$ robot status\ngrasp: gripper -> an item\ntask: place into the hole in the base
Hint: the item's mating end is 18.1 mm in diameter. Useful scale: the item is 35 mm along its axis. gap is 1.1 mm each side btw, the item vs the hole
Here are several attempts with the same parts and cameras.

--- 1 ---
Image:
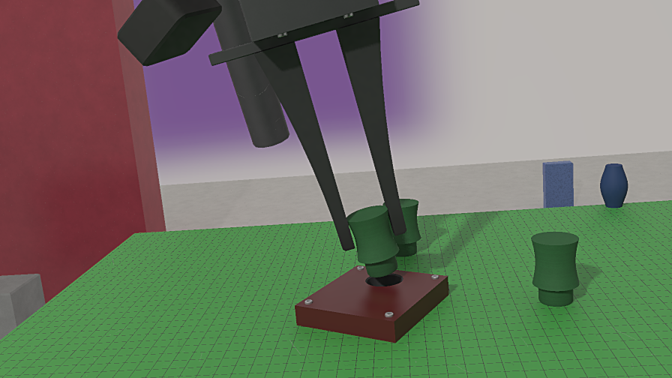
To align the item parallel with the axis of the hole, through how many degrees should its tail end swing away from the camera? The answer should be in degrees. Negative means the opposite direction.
2
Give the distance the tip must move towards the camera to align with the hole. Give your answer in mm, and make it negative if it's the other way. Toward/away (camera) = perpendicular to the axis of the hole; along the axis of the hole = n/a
0.4
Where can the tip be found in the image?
[383, 270]
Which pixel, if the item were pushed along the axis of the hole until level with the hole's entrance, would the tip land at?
[383, 279]
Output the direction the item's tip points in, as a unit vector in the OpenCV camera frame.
[0.27, 0.93, 0.24]

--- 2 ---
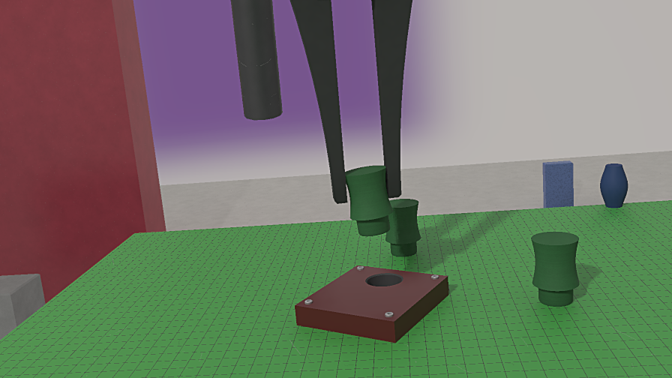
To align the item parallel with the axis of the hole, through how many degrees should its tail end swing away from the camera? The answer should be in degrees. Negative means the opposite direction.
-1
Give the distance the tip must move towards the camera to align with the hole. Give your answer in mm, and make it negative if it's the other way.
-2.8
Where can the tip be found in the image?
[374, 231]
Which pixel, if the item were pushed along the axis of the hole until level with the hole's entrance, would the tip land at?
[378, 281]
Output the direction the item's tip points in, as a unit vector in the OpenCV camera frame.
[0.17, 0.97, 0.19]

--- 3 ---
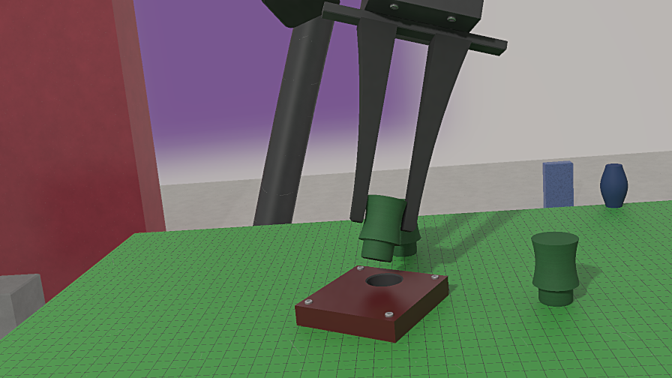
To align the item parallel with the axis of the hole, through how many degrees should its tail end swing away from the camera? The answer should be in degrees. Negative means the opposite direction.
-22
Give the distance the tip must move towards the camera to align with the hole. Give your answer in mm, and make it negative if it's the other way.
0.8
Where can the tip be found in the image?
[376, 259]
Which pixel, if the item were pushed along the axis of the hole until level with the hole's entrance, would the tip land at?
[377, 279]
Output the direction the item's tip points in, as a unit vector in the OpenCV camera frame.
[-0.17, 0.97, -0.16]

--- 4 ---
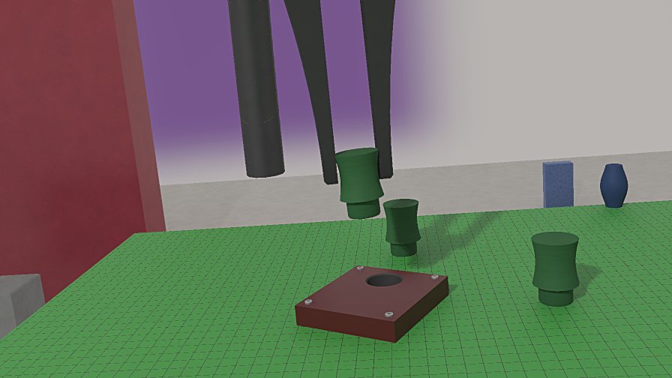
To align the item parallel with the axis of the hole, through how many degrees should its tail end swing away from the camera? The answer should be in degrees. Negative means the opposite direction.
-1
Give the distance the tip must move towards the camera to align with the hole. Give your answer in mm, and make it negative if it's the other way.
-8.1
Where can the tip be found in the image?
[364, 215]
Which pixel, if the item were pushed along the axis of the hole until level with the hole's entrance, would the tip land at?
[370, 285]
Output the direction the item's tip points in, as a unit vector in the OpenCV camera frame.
[0.14, 0.97, 0.19]

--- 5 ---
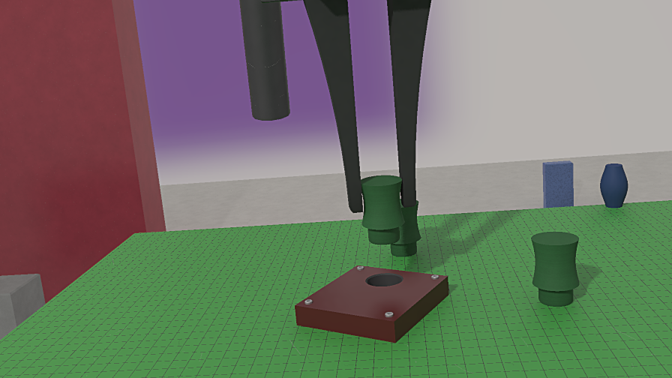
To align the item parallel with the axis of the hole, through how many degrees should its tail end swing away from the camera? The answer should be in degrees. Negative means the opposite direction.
2
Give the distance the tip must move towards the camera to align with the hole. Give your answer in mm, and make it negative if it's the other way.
6.8
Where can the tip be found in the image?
[384, 239]
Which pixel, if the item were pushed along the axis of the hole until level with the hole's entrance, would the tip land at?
[386, 275]
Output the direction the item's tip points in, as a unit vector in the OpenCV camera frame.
[0.08, 0.97, 0.25]

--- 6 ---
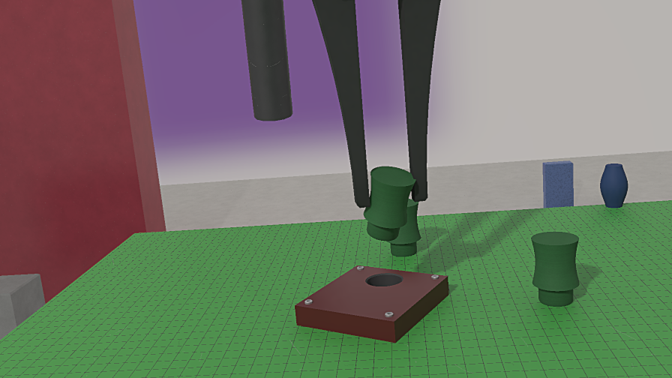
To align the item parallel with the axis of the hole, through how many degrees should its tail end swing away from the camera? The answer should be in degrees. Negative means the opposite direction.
13
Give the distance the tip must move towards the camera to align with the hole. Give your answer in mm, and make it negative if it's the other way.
-5.7
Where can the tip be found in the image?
[382, 233]
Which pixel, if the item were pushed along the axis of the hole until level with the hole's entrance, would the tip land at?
[386, 283]
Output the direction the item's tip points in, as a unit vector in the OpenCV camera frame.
[-0.14, 0.89, 0.44]

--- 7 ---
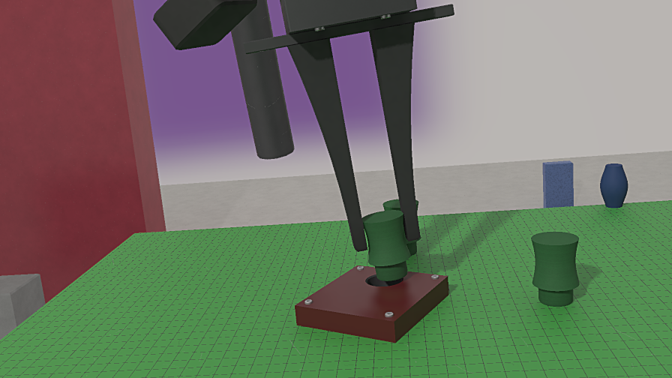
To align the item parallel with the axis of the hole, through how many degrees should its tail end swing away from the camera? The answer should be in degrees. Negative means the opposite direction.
-1
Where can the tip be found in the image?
[392, 275]
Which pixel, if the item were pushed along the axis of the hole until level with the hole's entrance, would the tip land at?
[392, 279]
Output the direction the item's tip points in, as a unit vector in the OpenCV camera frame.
[0.18, 0.96, 0.19]

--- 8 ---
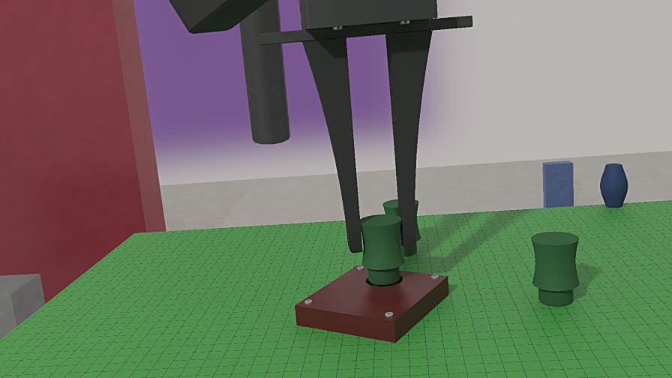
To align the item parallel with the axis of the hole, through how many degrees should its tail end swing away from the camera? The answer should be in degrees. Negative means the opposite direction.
0
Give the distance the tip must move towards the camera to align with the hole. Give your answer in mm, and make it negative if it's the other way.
0.0
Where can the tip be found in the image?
[384, 279]
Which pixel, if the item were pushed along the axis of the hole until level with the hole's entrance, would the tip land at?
[384, 279]
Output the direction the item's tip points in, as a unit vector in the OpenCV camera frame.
[0.08, 0.97, 0.22]
